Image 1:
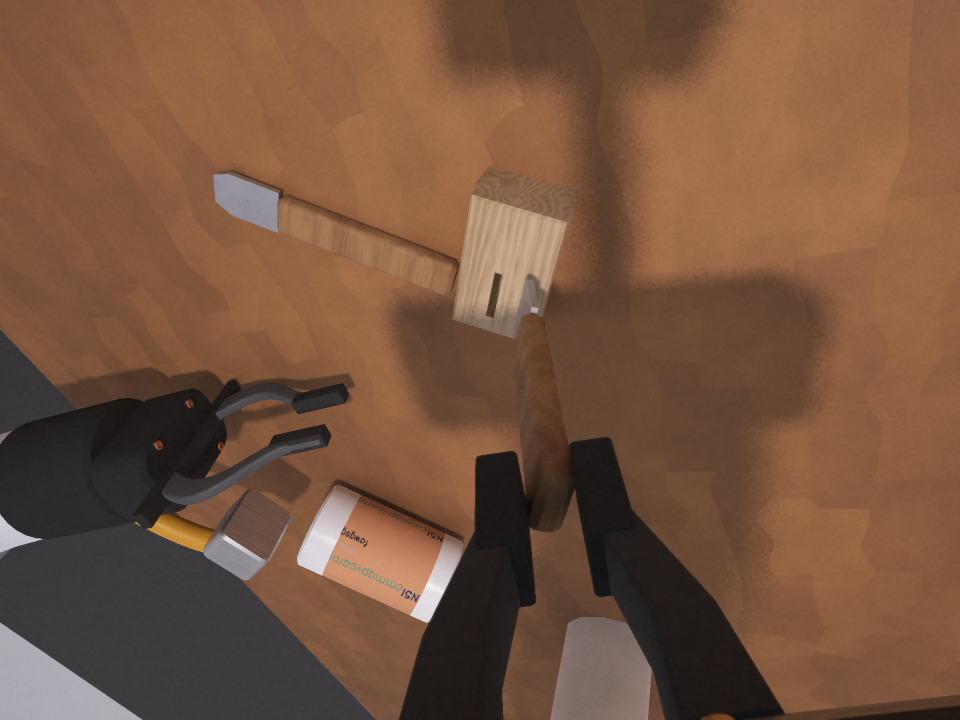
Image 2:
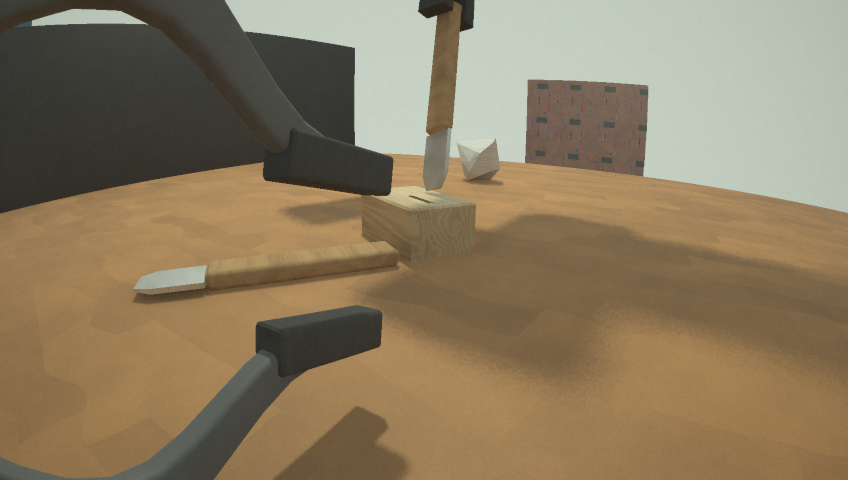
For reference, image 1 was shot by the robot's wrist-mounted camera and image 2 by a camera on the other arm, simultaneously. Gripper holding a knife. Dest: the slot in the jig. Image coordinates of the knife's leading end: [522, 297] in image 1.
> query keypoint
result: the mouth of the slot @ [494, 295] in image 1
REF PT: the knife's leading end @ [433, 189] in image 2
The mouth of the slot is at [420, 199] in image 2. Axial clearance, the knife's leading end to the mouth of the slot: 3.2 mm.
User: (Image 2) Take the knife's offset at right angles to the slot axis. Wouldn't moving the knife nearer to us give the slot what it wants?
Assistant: Yes
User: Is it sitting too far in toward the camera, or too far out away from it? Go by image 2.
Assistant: Too far out away from it
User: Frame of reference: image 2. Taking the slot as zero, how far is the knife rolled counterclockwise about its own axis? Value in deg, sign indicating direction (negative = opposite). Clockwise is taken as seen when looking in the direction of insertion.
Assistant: 0
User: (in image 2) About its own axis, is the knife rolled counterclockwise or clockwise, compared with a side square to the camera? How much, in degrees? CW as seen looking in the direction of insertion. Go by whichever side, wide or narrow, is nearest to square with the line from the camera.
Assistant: Counterclockwise, 31 degrees
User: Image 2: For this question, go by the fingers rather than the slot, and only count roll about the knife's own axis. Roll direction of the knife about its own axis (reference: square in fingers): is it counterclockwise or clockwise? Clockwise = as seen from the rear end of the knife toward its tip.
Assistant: Clockwise
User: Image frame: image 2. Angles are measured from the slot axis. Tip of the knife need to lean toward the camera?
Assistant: No
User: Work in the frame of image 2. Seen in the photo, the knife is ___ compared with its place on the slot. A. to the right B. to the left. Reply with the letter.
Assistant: A
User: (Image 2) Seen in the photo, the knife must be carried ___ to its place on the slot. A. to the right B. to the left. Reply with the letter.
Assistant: B
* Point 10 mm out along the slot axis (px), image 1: [487, 310]
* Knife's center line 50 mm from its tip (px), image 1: [531, 362]
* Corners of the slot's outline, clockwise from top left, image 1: [494, 272], [502, 274], [493, 318], [485, 315]
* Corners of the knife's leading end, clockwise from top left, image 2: [425, 190], [439, 187], [441, 188], [427, 191]
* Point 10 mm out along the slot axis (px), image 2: [420, 179]
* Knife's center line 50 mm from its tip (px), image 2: [441, 101]
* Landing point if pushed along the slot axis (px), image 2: [433, 195]
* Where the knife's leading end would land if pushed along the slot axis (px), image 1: [524, 292]
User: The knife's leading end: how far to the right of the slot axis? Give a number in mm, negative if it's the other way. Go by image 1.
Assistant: 11
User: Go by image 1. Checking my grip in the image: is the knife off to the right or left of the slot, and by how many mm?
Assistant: Right, 11 mm
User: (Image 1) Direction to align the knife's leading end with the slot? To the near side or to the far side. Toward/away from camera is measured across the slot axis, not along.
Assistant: Far side
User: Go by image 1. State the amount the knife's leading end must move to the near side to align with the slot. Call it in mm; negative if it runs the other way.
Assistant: -8
